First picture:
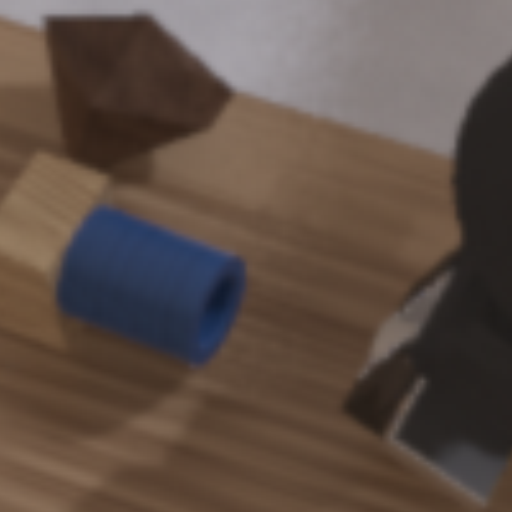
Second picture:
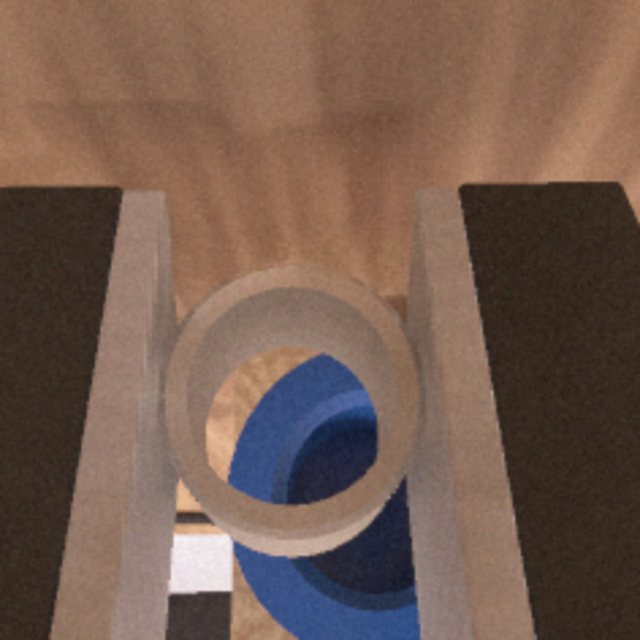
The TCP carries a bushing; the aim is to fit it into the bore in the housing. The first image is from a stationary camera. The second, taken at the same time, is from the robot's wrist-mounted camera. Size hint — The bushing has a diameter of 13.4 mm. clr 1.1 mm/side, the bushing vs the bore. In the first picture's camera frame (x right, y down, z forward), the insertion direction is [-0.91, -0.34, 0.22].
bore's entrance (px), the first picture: (218, 311)
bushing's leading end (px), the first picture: (382, 344)
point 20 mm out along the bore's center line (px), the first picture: (298, 342)
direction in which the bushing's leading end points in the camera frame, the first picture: [-0.91, -0.34, 0.22]
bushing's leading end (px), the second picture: (292, 434)
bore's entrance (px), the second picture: (375, 495)
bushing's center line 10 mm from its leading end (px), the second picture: (292, 407)
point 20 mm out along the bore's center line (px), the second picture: (392, 467)
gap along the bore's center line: 37.3 mm
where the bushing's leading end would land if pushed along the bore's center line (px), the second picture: (292, 496)
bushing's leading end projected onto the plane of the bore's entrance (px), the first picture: (233, 286)
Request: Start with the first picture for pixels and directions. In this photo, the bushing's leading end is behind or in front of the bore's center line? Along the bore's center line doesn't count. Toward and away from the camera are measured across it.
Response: behind
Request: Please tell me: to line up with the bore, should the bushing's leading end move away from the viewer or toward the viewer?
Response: toward
